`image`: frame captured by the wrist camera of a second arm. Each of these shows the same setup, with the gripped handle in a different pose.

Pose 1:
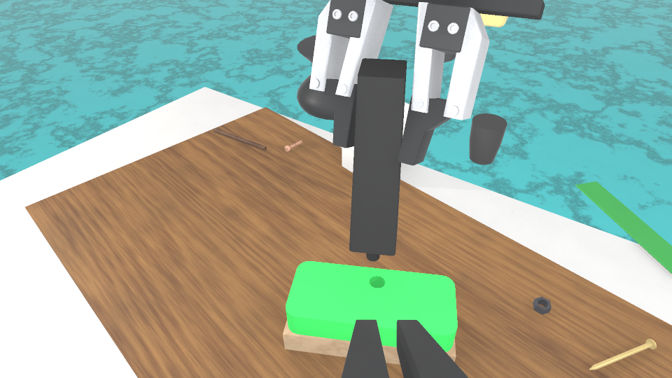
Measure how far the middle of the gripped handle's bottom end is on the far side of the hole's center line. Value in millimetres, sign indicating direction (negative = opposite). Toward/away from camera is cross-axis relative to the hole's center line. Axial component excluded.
+0.7
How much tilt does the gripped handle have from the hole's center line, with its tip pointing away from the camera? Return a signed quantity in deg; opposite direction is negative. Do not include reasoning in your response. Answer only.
0
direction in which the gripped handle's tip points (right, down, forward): [0.01, 0.79, 0.62]

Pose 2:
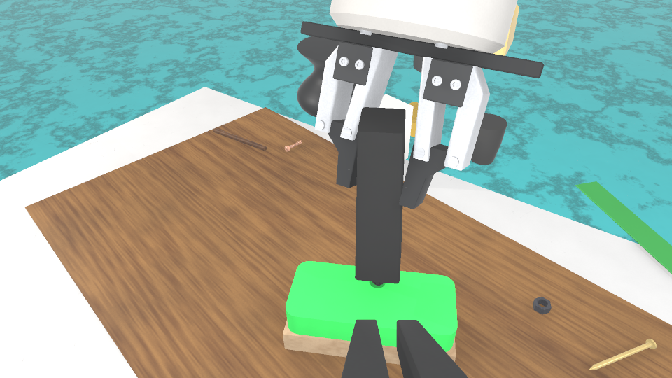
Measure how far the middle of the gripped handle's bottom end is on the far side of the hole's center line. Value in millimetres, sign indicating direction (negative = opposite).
0.0
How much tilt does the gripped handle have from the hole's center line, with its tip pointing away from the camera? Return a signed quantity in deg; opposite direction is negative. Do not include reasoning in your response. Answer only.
+4
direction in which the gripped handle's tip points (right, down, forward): [0.04, 0.74, 0.67]

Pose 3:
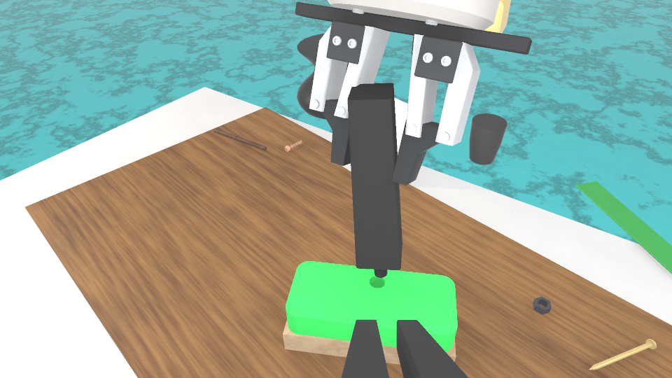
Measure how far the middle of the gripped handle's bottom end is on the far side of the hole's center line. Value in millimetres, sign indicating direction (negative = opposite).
+0.5
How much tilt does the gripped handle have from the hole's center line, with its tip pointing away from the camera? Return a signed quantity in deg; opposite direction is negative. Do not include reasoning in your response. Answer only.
-4
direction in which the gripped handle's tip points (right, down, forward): [0.09, 0.83, 0.56]

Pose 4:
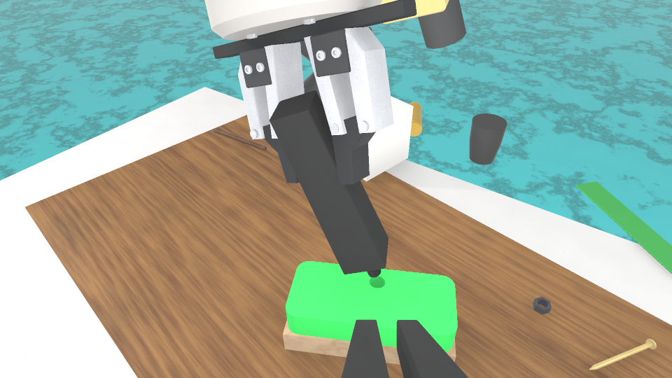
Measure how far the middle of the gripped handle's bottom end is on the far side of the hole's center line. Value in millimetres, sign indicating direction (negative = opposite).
-2.2
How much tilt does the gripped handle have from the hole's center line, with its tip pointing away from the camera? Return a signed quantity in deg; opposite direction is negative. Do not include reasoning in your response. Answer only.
0
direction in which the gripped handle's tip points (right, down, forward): [0.36, 0.76, 0.54]

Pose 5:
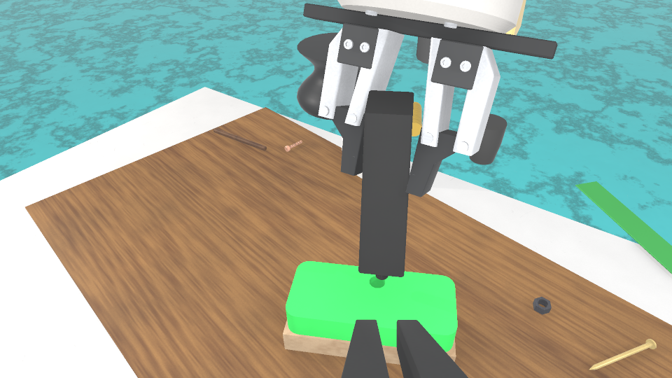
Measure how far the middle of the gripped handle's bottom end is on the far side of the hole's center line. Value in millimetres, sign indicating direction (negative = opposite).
-2.9
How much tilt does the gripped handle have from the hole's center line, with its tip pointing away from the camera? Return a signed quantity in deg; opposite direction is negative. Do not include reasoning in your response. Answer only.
+3
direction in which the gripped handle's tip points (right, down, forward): [0.03, 0.76, 0.65]

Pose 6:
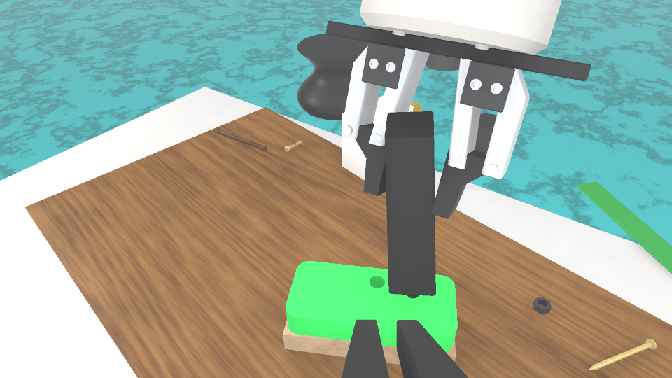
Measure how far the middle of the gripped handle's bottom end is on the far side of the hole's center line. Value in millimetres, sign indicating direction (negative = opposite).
-9.1
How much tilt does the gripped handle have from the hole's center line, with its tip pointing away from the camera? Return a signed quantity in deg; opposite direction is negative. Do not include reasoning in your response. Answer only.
+3
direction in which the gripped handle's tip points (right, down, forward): [0.12, 0.76, 0.64]
